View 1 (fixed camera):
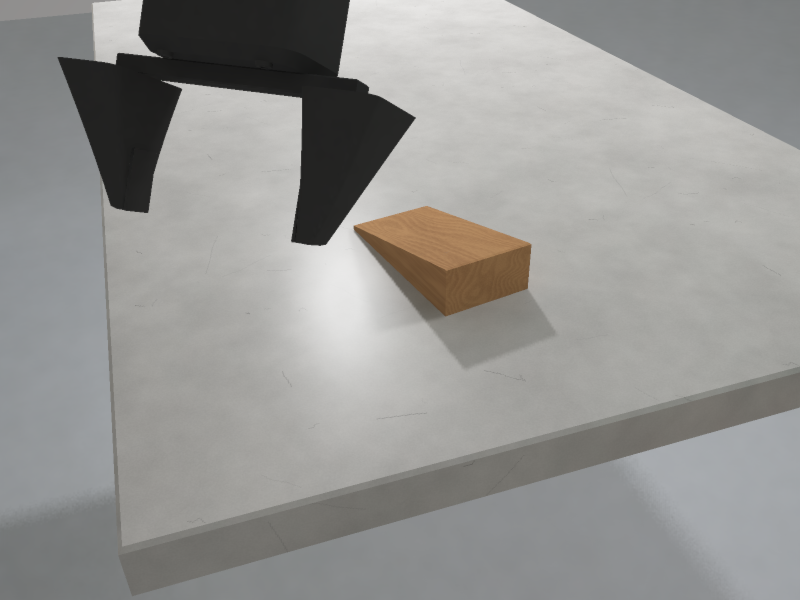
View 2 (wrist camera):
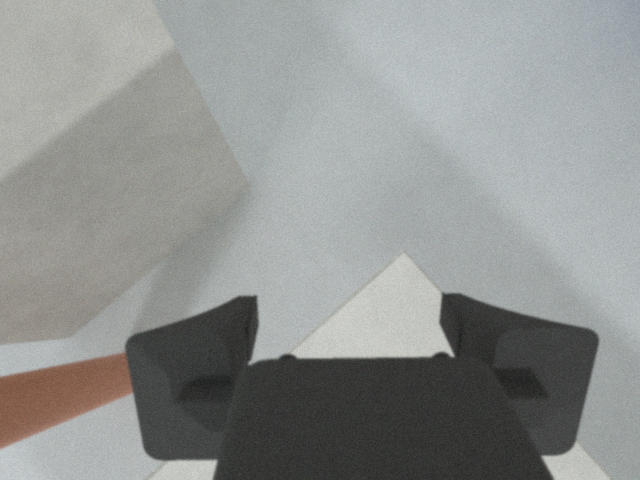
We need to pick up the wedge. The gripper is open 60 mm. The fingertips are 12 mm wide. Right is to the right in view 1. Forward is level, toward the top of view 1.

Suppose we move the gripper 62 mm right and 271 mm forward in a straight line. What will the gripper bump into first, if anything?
Nothing
